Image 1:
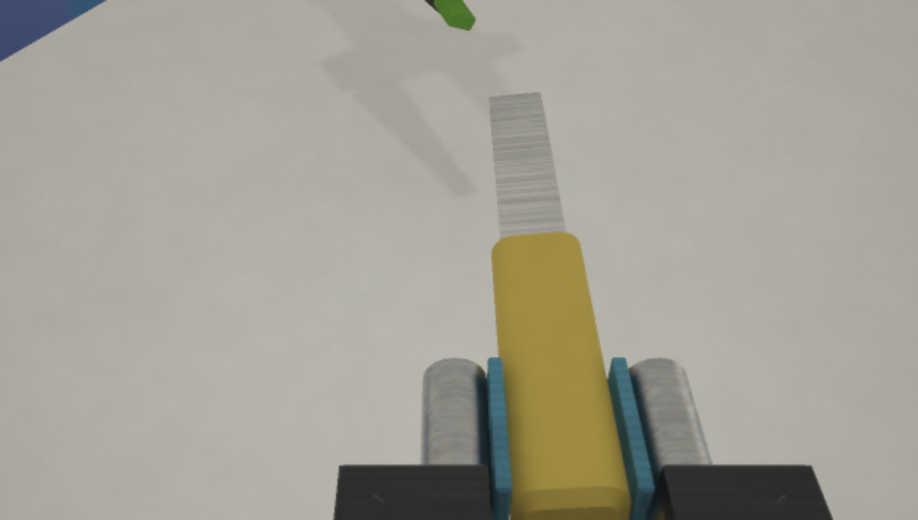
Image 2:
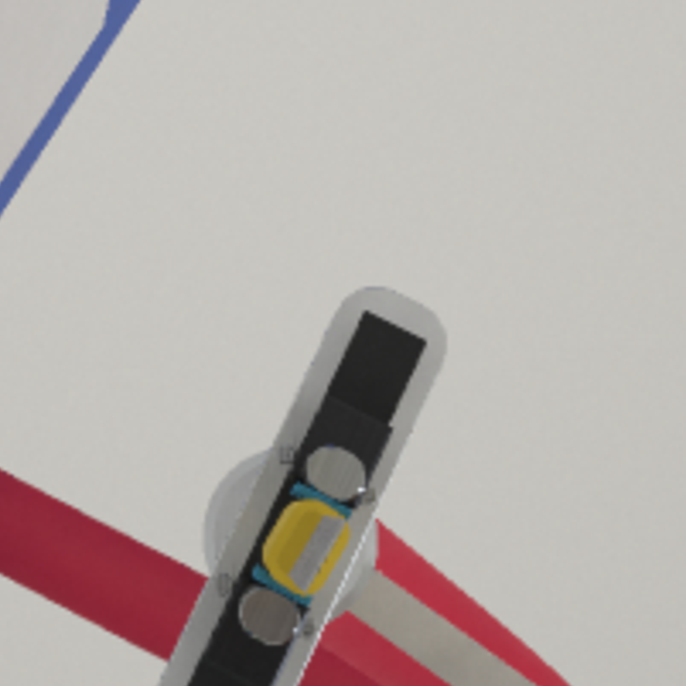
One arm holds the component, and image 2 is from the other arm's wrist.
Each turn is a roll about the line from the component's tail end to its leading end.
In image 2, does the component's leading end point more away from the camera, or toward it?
toward
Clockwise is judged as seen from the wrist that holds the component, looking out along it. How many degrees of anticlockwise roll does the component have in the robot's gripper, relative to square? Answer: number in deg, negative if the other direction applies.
+5.7
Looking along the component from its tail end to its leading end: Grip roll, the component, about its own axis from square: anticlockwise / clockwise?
anticlockwise
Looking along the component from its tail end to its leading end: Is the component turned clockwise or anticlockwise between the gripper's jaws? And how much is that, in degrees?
anticlockwise, 5.7 degrees
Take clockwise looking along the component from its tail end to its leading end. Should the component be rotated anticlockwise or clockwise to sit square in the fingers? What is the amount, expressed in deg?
clockwise, 5.7 degrees
